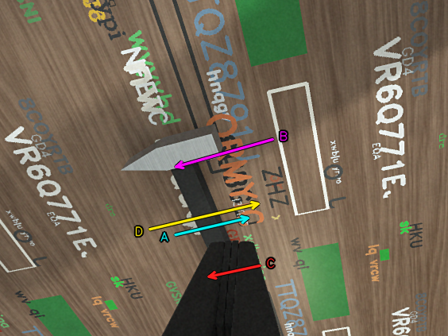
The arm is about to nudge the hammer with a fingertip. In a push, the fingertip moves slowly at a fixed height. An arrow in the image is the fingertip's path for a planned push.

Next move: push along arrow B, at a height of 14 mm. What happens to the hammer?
It slides along with almost no turn.
